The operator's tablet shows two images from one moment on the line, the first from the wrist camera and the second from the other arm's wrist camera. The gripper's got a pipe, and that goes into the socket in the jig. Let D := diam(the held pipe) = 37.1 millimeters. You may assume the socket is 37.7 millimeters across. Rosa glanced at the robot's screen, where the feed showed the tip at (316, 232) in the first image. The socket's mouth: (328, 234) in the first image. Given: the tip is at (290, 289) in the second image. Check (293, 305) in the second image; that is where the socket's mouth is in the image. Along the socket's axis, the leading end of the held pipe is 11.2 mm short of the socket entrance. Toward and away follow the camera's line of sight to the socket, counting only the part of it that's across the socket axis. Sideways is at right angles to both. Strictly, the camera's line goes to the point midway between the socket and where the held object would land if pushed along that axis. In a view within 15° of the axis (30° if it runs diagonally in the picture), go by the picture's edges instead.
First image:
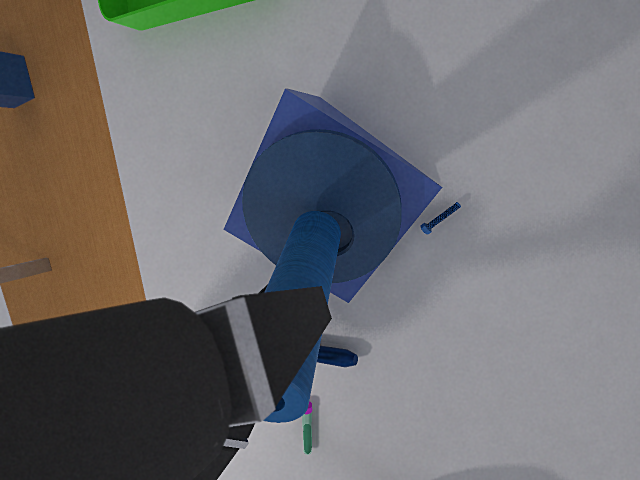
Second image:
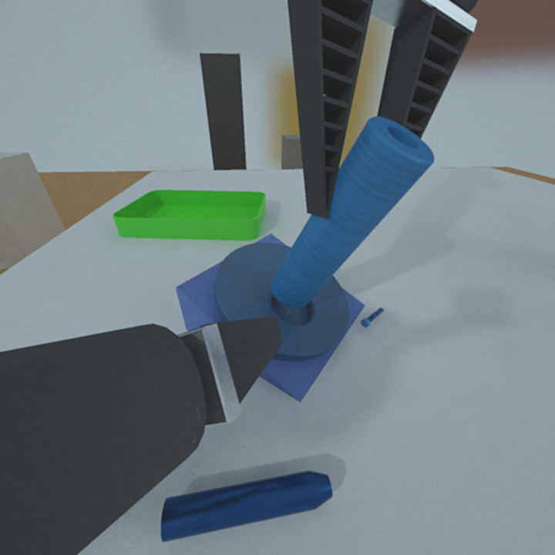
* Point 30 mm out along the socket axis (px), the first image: (320, 252)
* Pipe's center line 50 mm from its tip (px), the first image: (304, 272)
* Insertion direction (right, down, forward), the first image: [0.21, -0.45, 0.87]
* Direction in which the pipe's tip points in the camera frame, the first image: [0.15, -0.54, 0.83]
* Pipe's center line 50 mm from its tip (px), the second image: (317, 253)
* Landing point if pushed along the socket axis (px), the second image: (286, 297)
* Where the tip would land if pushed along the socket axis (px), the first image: (319, 226)
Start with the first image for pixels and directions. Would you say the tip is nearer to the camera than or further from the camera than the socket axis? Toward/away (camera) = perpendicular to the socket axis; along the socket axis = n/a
Nearer
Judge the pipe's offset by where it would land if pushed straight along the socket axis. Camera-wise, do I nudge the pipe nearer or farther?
farther
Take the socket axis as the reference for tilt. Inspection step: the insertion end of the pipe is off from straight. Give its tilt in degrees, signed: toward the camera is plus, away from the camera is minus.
4.1°
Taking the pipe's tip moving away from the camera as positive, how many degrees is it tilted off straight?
-4.1°
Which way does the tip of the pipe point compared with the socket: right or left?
Left
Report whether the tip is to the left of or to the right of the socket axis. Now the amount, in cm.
Left, 0.91 cm
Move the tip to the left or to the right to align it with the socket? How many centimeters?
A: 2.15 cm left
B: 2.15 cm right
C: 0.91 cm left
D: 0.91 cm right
D
